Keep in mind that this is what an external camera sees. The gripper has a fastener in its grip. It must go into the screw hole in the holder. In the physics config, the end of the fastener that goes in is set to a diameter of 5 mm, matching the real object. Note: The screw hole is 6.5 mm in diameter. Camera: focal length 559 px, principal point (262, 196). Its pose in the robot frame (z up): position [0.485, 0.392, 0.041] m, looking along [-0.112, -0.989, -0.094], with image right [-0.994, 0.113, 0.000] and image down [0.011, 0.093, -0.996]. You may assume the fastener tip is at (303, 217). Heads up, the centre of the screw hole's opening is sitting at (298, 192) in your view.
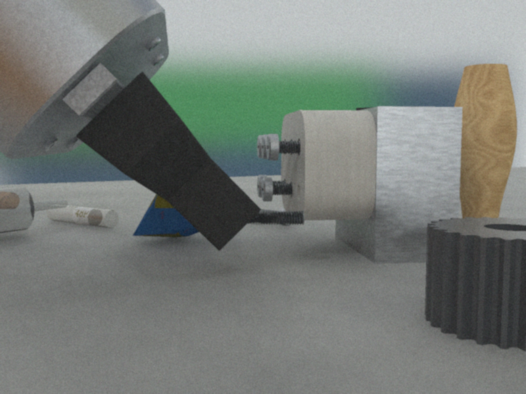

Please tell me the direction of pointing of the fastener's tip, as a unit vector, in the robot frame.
[-1.00, 0.05, 0.00]

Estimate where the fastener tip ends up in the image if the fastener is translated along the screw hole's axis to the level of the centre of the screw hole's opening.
(306, 217)

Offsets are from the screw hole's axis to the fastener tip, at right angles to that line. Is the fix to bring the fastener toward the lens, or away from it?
Away from the lens, 14 mm.

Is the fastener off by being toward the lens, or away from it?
Toward the lens, 14 mm.

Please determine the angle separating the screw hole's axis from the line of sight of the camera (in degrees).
80°

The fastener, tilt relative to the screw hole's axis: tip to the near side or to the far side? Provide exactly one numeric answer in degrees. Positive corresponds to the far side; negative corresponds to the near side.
-3

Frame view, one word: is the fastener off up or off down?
down

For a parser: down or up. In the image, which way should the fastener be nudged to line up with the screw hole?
up

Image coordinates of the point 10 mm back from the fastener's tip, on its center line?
(274, 217)

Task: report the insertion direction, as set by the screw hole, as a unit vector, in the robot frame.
[-1.00, 0.00, 0.00]

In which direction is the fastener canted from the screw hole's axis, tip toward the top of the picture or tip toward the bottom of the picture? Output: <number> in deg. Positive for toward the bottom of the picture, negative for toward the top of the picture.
0

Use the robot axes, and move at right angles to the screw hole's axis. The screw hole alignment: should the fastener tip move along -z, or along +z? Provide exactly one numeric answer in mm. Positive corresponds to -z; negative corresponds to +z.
-7

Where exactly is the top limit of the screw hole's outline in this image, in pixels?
(298, 184)

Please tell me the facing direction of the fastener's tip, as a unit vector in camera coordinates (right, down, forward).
[1.00, 0.00, 0.06]

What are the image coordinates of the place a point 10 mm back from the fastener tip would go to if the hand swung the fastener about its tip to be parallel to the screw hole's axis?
(274, 218)
